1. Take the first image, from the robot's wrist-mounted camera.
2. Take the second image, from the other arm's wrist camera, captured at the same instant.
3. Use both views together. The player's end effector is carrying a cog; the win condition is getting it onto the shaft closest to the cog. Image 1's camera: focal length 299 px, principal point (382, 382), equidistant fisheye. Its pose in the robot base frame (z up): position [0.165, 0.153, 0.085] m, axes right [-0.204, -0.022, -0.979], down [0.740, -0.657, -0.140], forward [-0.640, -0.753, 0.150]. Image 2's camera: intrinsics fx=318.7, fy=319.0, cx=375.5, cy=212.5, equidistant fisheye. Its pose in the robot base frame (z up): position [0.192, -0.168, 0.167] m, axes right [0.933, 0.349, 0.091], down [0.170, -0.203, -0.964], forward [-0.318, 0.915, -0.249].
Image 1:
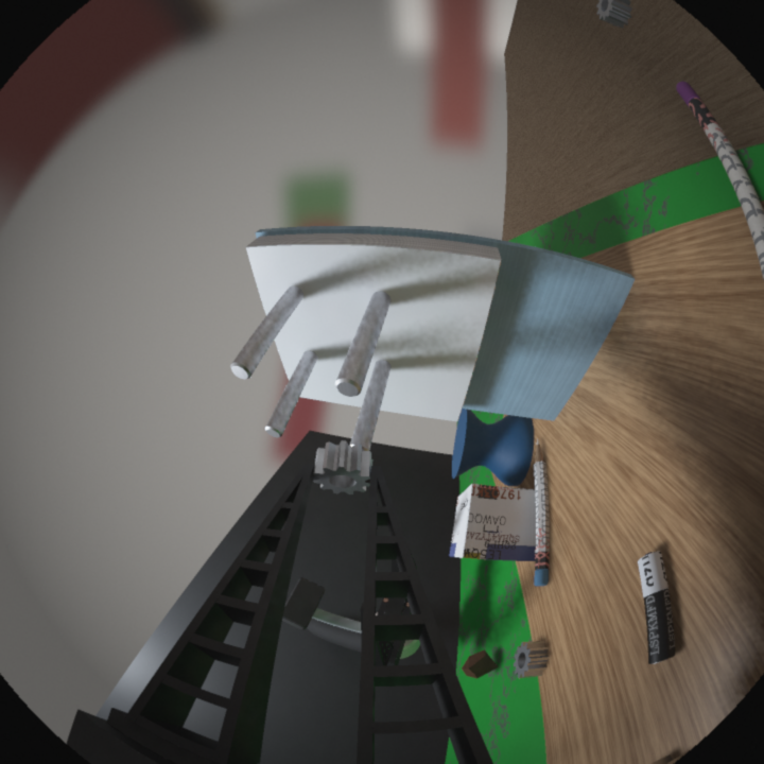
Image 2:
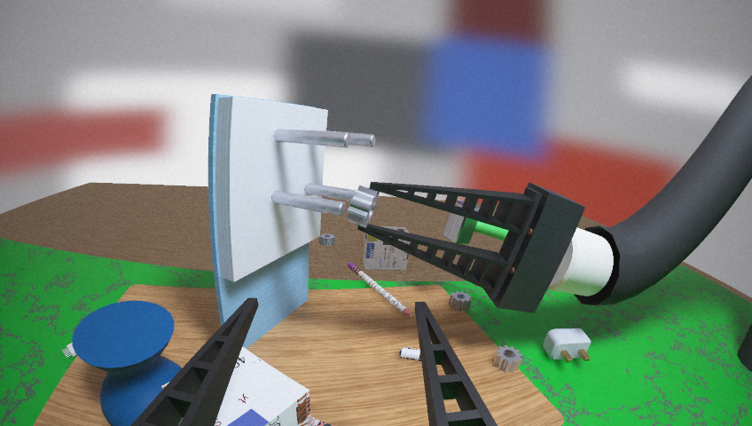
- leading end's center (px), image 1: (344, 457)
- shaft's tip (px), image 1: (358, 451)
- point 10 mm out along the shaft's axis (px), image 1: (353, 469)
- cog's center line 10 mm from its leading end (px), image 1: (342, 475)
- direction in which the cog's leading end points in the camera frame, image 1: [0.00, -0.68, 0.73]
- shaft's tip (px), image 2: (343, 209)
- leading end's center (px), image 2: (354, 203)
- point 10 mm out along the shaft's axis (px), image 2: (356, 211)
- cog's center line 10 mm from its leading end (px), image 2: (368, 208)
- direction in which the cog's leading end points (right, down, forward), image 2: [-0.93, -0.34, 0.16]
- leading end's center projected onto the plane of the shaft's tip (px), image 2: (346, 201)
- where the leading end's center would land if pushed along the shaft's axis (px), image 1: (348, 445)

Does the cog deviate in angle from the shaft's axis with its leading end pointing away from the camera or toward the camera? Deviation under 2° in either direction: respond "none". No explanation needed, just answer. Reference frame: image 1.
away

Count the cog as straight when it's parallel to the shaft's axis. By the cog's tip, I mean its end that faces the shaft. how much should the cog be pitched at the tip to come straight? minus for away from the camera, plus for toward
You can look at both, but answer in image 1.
+8.8°

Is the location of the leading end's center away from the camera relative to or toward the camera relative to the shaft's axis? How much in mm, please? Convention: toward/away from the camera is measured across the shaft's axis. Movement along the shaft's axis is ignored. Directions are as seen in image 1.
toward, 3 mm

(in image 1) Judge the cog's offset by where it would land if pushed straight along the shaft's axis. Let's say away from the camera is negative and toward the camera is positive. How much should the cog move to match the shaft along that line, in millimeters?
-3 mm

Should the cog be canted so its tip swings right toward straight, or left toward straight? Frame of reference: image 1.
Right

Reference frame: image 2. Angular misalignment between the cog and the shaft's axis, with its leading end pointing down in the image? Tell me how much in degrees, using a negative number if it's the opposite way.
-9.9

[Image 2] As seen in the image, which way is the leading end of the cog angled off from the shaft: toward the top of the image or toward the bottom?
top

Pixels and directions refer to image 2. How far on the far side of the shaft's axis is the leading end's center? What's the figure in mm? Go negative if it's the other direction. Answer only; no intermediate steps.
3
